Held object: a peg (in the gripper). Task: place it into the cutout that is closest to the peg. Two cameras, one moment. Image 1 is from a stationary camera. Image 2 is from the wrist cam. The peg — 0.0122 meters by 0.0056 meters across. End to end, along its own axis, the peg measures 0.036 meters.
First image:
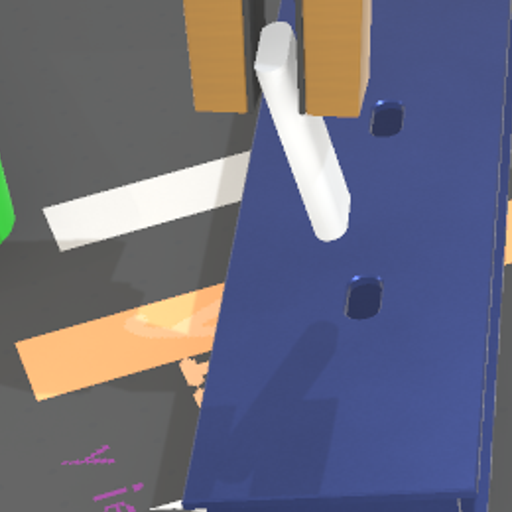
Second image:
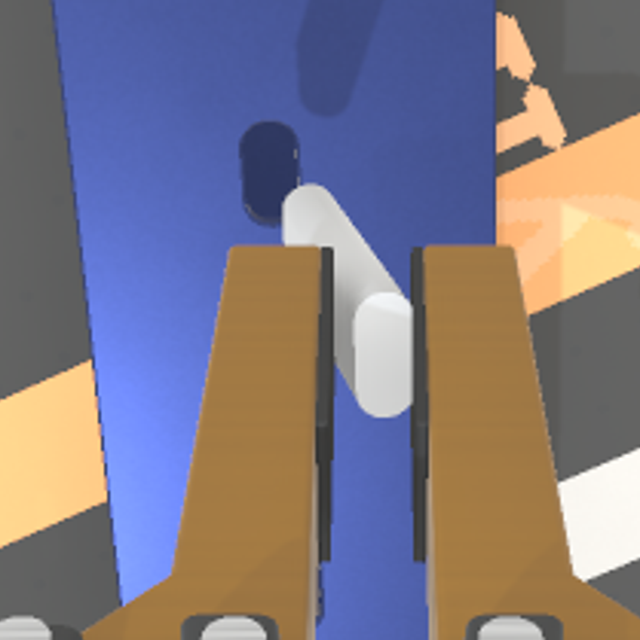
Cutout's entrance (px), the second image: (271, 174)
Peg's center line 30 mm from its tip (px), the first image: (283, 76)
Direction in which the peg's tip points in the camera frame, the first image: [0.25, 0.57, 0.78]
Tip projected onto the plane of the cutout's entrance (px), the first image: (345, 296)
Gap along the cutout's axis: 17 mm
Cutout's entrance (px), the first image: (363, 296)
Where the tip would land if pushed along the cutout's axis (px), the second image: (299, 175)
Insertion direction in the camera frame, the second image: [-0.09, -0.49, 0.86]

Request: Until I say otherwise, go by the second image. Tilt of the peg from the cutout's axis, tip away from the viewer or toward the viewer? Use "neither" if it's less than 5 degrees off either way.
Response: Away

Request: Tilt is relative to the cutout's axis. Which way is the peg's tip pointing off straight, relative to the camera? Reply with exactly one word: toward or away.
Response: away
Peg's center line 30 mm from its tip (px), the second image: (370, 333)
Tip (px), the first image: (333, 215)
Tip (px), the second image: (310, 239)
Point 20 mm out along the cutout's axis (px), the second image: (281, 253)
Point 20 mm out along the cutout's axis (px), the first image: (349, 198)

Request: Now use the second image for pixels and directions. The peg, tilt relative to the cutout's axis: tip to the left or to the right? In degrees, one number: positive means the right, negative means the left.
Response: -8

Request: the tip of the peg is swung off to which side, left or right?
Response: left
